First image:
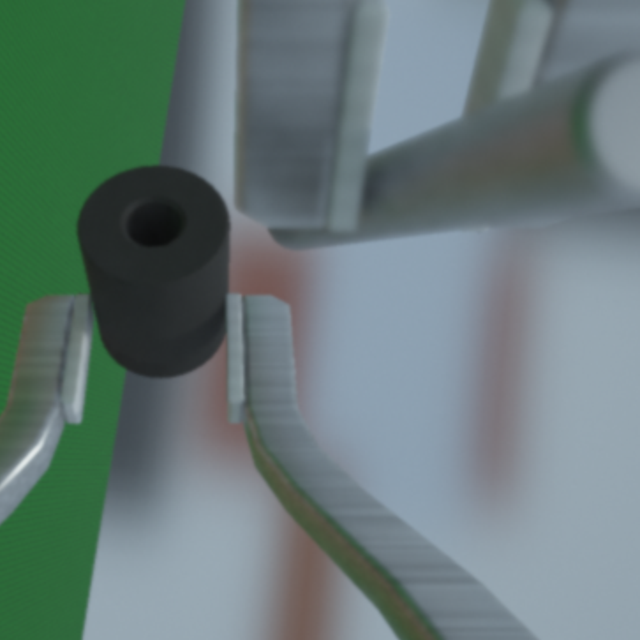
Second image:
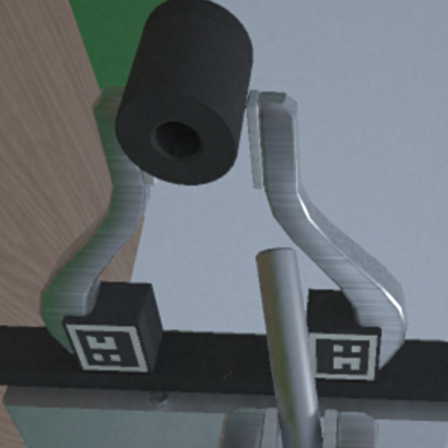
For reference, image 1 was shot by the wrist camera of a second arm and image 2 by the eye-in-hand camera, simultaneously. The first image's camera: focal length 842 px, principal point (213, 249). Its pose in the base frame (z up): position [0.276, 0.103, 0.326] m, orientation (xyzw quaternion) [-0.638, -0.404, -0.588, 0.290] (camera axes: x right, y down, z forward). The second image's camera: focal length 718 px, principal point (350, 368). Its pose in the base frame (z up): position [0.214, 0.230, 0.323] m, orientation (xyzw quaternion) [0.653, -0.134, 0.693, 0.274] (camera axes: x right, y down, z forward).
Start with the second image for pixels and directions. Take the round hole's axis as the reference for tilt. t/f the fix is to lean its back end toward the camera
true

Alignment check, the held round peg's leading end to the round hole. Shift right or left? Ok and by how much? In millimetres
17.9 mm left

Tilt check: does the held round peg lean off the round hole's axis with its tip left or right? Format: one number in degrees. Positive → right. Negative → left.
-17.5

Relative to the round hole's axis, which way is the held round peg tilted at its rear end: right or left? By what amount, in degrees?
17.5° right

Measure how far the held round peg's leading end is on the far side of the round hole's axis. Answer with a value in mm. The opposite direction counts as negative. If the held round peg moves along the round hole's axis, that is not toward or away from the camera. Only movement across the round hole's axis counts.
5.4

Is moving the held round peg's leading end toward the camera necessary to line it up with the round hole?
yes
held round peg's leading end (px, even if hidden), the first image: (295, 219)
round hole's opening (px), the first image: (153, 221)
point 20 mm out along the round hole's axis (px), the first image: (142, 107)
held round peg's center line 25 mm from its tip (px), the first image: (384, 195)
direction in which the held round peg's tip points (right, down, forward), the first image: [-0.18, 0.04, 0.98]
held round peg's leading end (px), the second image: (275, 250)
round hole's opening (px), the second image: (176, 142)
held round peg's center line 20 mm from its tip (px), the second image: (293, 374)
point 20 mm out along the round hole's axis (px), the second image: (154, 236)
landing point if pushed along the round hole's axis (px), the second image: (282, 191)
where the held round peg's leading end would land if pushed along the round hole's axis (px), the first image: (286, 287)
